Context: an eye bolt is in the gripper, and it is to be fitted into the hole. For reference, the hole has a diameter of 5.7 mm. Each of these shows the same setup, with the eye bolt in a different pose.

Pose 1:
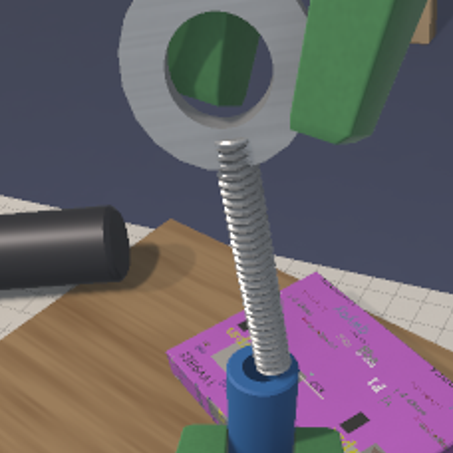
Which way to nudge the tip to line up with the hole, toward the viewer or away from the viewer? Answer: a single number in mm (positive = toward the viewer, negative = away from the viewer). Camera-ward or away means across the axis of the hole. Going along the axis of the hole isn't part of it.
0

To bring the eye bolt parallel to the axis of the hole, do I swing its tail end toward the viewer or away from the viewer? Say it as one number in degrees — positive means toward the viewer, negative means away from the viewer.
6

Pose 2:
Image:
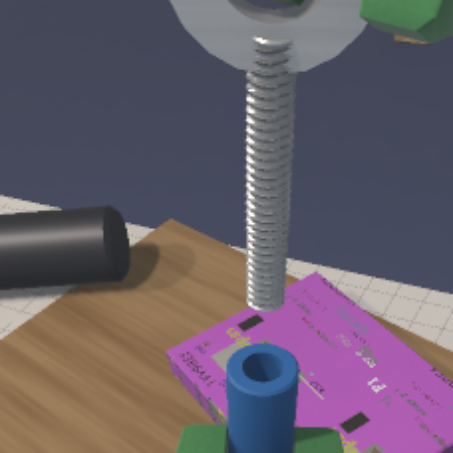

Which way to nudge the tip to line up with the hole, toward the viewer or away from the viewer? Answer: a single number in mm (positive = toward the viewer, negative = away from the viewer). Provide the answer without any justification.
0

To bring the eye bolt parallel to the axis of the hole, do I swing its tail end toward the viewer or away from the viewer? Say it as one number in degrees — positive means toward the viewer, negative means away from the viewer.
0

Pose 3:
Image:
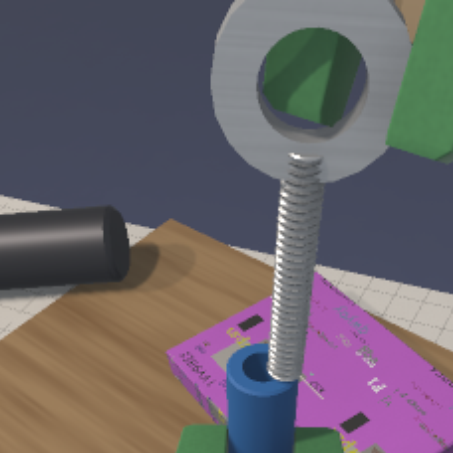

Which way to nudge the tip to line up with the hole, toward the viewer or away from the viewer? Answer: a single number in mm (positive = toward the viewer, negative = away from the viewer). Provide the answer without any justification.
-1

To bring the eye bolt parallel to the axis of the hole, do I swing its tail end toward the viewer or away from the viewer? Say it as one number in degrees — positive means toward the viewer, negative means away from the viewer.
3

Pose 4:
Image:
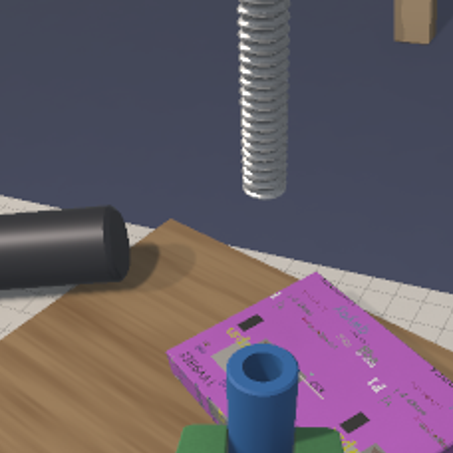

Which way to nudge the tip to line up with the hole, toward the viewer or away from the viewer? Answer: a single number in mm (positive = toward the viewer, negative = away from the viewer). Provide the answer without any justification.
1

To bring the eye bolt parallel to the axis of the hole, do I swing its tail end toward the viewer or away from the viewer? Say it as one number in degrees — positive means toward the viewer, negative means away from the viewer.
1
